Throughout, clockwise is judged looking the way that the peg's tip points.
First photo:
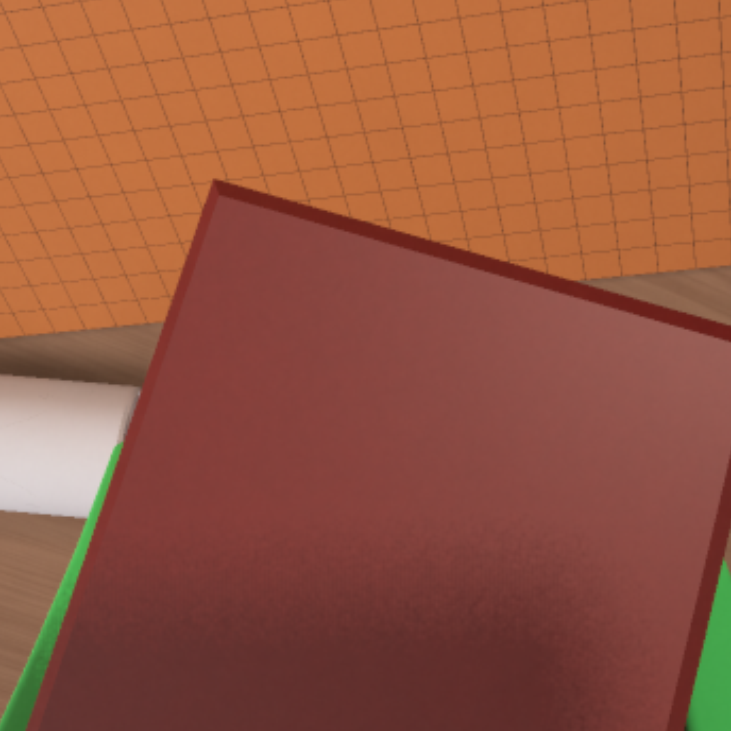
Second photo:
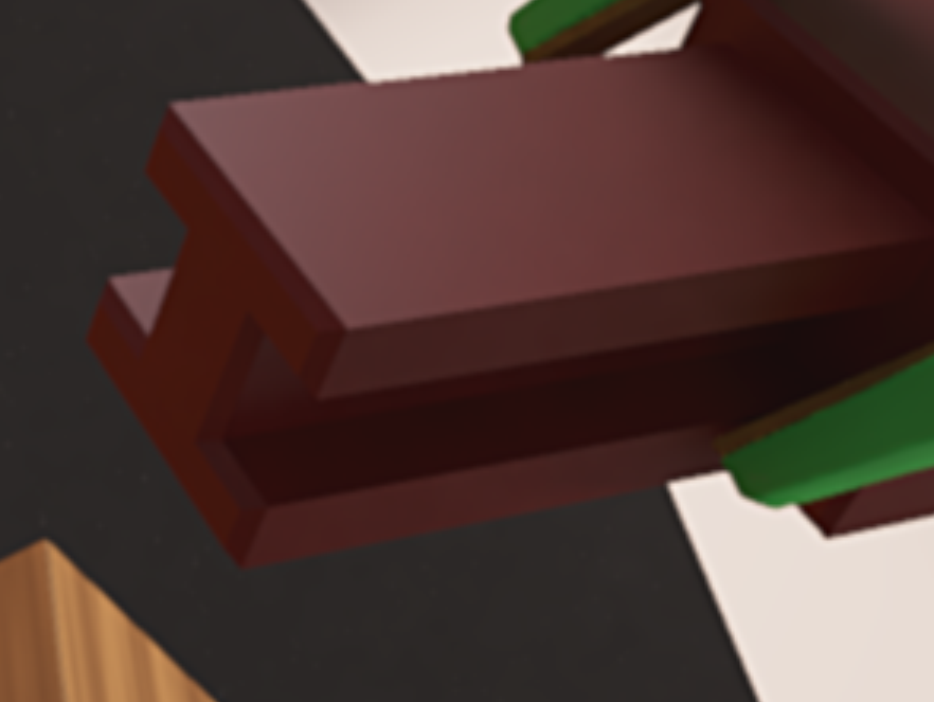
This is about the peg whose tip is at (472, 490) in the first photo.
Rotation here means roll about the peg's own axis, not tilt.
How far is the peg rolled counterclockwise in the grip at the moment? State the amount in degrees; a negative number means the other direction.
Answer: -18

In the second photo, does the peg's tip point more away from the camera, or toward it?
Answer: Toward

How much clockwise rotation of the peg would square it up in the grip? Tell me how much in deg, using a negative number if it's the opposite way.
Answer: -18

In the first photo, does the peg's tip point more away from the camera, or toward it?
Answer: Away
